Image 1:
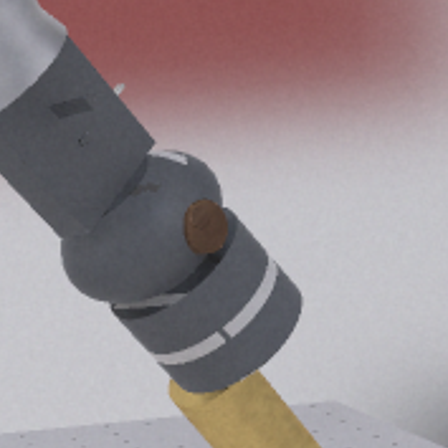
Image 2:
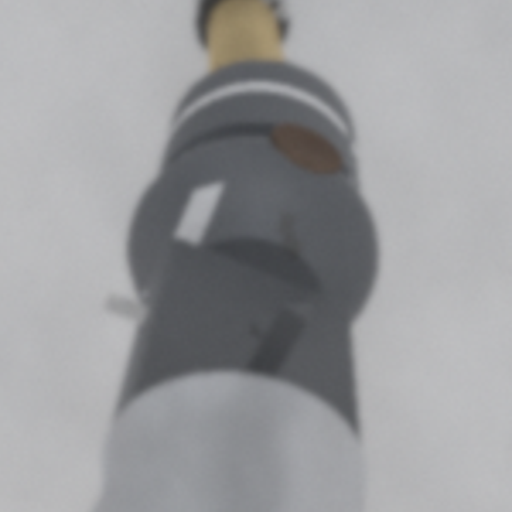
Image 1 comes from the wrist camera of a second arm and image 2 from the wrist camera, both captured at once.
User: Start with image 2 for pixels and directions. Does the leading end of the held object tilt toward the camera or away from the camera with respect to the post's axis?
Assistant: Toward
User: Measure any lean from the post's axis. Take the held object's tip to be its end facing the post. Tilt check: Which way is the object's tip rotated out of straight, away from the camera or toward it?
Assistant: The tip is rotated 5° toward the camera.
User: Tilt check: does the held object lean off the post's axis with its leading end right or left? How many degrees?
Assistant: Right, 6 deg
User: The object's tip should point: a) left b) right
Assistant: a
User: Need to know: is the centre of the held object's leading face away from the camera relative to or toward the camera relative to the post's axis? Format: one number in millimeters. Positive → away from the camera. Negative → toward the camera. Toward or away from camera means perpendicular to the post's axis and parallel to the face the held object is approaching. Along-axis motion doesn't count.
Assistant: -7
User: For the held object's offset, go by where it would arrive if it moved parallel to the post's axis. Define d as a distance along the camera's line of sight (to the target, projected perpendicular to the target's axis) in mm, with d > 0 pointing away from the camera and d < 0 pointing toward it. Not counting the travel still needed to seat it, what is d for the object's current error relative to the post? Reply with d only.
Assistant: -7
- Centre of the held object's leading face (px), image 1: [238, 337]
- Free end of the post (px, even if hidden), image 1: [196, 362]
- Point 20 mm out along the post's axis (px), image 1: [105, 252]
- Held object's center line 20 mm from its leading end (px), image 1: [134, 220]
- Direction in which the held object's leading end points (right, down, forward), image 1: [0.66, 0.68, 0.31]
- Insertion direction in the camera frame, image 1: [0.62, 0.66, 0.43]
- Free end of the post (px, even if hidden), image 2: [261, 199]
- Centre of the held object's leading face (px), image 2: [261, 143]
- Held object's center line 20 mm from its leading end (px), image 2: [251, 262]
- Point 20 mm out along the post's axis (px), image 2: [272, 302]
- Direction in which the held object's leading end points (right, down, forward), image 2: [0.09, -0.51, 0.86]
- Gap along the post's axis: 2 mm
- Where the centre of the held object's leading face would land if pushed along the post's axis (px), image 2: [261, 136]
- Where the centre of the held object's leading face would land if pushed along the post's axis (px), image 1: [246, 347]
